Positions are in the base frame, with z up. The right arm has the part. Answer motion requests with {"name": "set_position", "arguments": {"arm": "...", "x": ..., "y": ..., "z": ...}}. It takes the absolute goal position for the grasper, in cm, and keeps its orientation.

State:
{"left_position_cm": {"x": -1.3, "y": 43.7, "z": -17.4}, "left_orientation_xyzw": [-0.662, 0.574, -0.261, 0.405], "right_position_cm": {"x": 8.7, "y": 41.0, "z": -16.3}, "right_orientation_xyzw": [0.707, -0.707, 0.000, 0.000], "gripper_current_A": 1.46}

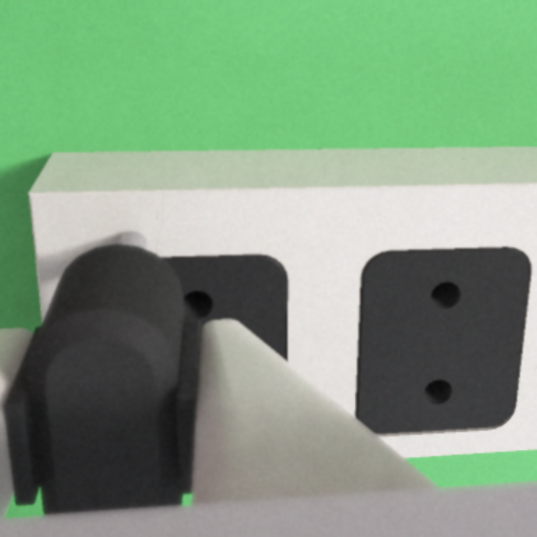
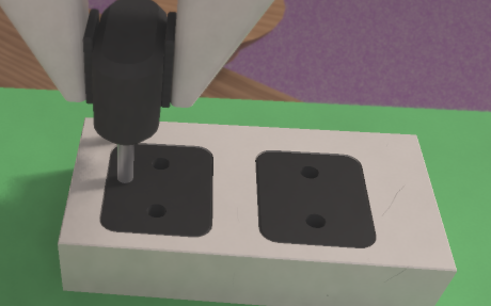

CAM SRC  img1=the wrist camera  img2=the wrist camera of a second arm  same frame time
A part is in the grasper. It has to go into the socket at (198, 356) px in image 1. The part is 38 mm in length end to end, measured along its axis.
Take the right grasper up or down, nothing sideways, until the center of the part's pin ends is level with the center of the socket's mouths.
{"name": "set_position", "arguments": {"arm": "right", "x": 8.7, "y": 41.0, "z": -16.3}}
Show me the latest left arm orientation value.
[-0.662, 0.574, -0.261, 0.405]
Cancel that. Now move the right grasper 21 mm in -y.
{"name": "set_position", "arguments": {"arm": "right", "x": 8.7, "y": 38.9, "z": -16.3}}
